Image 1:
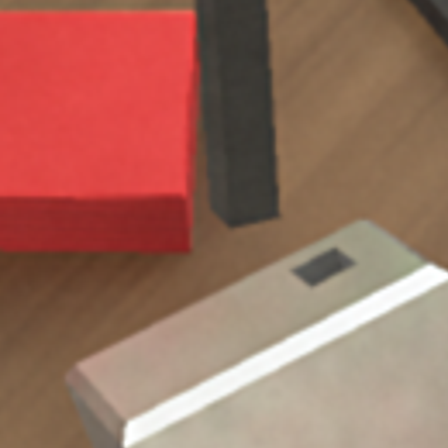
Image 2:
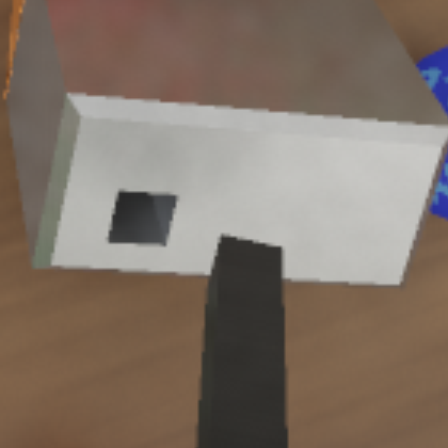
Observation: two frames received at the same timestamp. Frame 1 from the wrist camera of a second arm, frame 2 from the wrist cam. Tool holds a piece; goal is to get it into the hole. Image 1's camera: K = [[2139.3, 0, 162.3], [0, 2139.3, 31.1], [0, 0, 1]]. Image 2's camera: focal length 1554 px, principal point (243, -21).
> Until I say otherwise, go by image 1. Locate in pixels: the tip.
(244, 213)
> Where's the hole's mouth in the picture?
(323, 267)
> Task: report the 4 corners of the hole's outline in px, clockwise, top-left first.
(289, 270), (335, 246), (358, 263), (311, 287)
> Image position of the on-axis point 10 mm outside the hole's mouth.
(300, 203)
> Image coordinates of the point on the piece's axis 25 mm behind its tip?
(232, 34)
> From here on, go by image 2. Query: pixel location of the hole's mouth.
(142, 218)
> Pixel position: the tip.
(244, 268)
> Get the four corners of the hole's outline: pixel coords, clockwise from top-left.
(118, 190), (178, 194), (166, 245), (106, 242)
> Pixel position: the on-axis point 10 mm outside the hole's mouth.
(155, 268)
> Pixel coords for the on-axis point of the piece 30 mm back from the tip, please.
(240, 426)
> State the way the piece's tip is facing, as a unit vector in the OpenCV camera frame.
[0.01, -0.32, 0.95]
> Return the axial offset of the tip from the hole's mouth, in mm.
14 mm
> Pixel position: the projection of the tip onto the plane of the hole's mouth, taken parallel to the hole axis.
(219, 197)
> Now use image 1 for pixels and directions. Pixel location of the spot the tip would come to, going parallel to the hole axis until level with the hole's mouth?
(278, 304)
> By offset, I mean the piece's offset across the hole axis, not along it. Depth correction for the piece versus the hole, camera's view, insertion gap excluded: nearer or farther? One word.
farther
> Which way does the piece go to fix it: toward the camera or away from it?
Away from the camera, 6 mm.
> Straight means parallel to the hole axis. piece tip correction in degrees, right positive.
15
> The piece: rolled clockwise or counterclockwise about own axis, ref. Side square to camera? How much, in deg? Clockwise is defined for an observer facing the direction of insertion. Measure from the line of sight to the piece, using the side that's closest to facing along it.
Unclear from this view: probably between 10° counterclockwise and 40° counterclockwise. I'd look again from closer, or from another side.
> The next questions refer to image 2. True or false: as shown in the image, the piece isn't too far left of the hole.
True
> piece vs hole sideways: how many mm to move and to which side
9 mm, left
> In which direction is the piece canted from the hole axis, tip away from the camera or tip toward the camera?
away
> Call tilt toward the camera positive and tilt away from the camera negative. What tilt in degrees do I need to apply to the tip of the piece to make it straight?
+11°
